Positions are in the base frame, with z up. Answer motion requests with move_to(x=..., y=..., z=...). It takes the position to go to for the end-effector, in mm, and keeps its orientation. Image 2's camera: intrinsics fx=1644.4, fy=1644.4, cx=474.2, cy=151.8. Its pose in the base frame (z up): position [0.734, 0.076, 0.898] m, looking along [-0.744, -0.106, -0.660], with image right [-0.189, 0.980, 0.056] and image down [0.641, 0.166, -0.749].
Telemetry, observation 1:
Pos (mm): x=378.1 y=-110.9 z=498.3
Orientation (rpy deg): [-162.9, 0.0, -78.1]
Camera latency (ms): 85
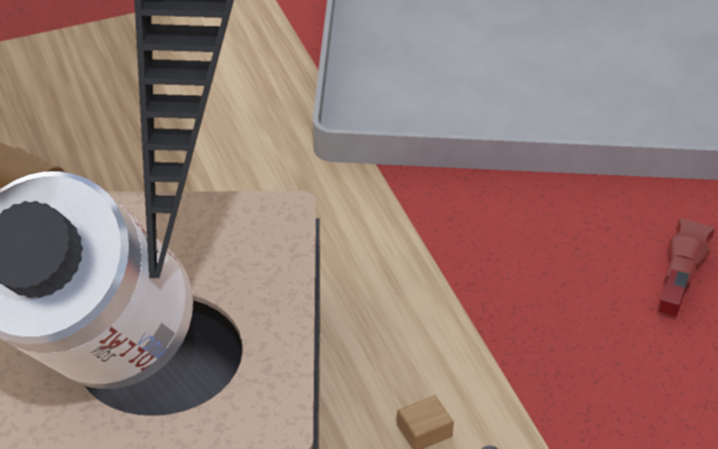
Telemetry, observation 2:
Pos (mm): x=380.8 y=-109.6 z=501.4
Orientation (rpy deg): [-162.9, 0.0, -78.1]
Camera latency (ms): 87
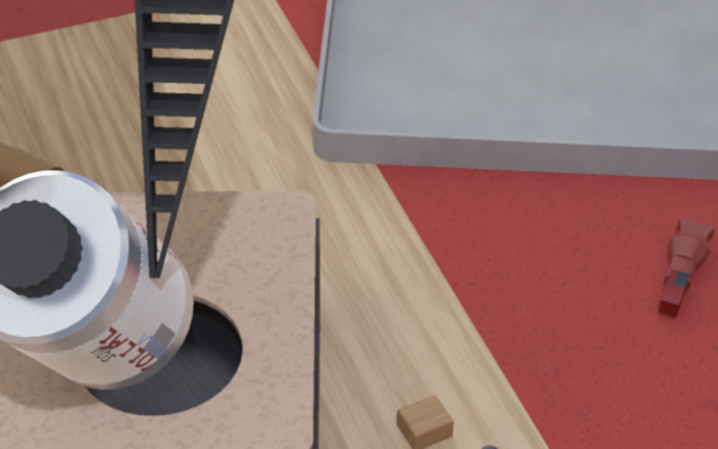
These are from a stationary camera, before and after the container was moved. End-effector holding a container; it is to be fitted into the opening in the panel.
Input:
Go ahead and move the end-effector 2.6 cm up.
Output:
move_to(x=380.8, y=-109.6, z=527.4)
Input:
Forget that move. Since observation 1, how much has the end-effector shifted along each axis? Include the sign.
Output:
x=2.7 y=1.3 z=3.1
